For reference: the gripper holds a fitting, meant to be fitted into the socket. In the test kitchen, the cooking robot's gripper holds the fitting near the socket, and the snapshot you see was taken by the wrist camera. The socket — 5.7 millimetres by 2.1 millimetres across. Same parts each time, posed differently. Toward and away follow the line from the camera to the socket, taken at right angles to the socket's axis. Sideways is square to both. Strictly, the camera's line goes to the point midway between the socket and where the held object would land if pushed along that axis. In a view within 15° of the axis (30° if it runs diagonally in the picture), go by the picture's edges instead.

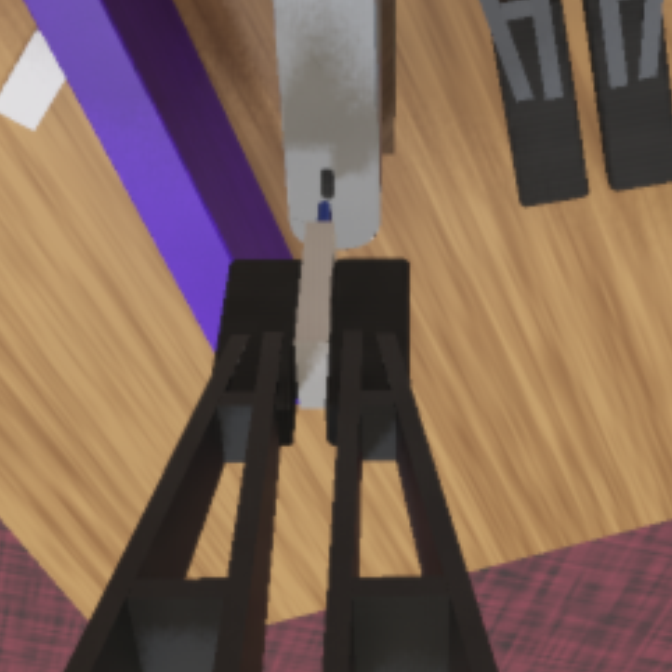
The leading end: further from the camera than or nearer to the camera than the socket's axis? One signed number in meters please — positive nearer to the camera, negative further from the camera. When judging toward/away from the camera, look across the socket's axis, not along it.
0.0000
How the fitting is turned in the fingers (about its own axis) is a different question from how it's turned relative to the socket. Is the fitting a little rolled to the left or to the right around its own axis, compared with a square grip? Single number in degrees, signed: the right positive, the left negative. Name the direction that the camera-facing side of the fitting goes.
0
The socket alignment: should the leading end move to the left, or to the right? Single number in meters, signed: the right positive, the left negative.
0.0000
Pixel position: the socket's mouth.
(327,184)
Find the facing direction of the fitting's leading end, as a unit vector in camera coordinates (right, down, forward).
[0.00, -0.62, 0.78]
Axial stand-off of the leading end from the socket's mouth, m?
0.0083 m

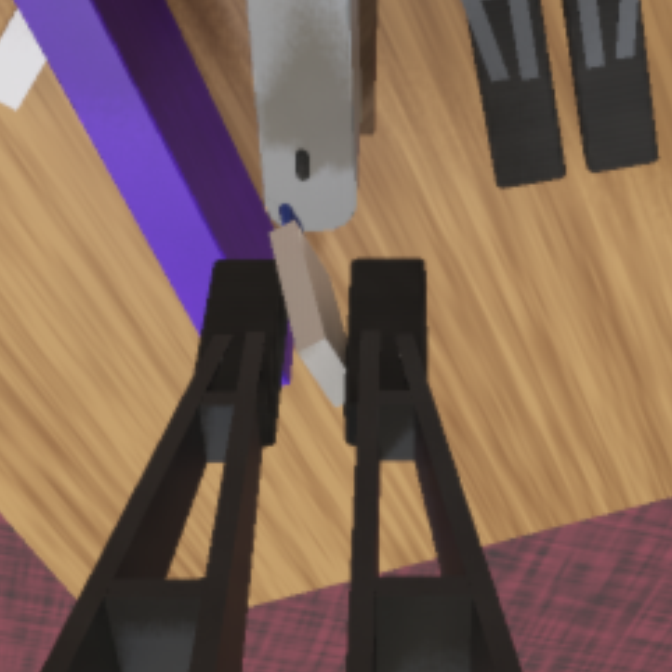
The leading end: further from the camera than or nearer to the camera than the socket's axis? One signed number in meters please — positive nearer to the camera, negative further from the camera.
-0.0034
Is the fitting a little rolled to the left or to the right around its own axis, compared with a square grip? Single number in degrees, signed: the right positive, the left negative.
-23
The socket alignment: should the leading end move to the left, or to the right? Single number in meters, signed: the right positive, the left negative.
0.0011
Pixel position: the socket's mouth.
(302,165)
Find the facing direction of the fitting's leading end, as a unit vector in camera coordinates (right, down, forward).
[-0.21, -0.61, 0.76]
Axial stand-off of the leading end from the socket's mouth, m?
0.0087 m

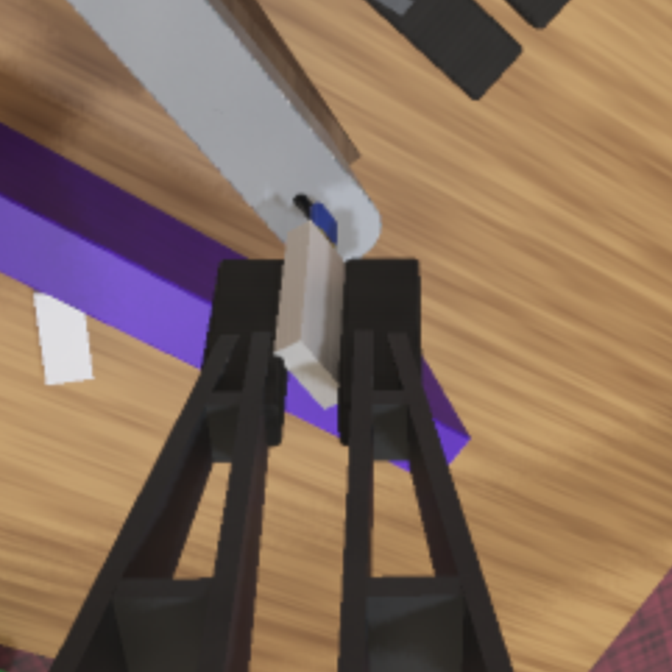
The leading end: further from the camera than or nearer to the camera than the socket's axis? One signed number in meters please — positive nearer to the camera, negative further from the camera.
-0.0009
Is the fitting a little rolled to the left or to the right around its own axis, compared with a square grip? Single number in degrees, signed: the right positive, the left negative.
-31
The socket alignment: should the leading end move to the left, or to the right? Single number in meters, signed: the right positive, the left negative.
-0.0017
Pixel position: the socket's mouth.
(307,207)
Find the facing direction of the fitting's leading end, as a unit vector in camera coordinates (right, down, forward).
[0.00, -0.62, 0.78]
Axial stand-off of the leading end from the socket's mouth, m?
0.0030 m

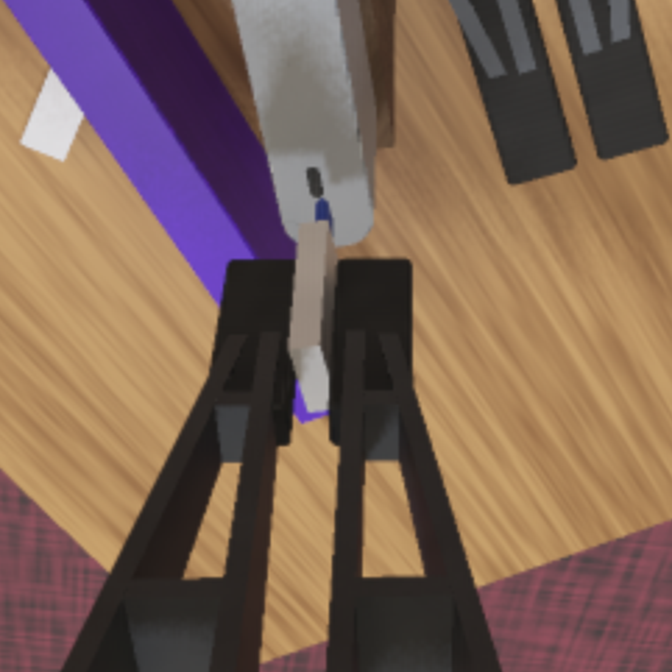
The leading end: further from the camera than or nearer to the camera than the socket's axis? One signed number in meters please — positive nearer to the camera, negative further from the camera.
-0.0006
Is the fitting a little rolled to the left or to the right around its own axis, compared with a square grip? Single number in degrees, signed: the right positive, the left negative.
-10
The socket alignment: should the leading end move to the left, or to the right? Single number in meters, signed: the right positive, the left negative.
-0.0018
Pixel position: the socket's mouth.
(314,182)
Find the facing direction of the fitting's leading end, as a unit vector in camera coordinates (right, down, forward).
[-0.01, -0.65, 0.76]
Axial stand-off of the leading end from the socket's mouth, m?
0.0068 m

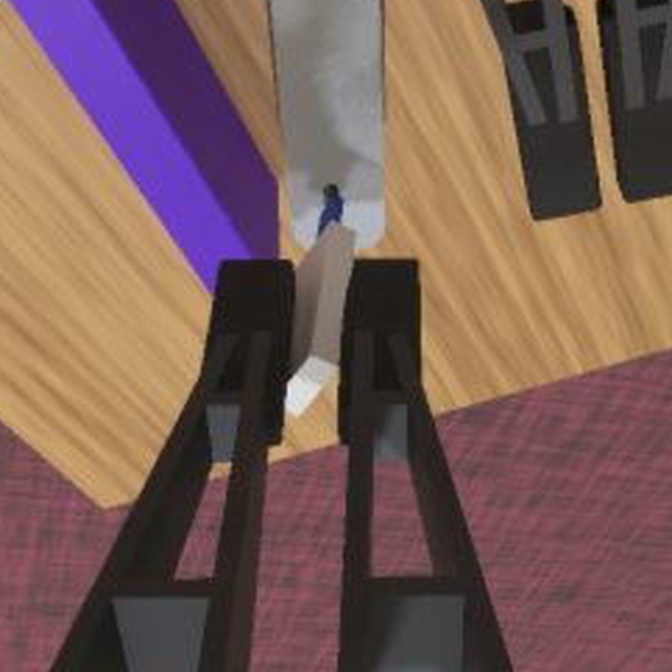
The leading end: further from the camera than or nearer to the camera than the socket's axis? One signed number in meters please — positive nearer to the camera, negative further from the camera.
0.0001
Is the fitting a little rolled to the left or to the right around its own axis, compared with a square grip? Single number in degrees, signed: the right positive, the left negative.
30
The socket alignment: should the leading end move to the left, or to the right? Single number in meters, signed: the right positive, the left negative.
0.0000
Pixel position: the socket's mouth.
(331,197)
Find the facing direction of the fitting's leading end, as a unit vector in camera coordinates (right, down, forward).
[0.06, -0.69, 0.72]
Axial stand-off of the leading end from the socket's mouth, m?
0.0021 m
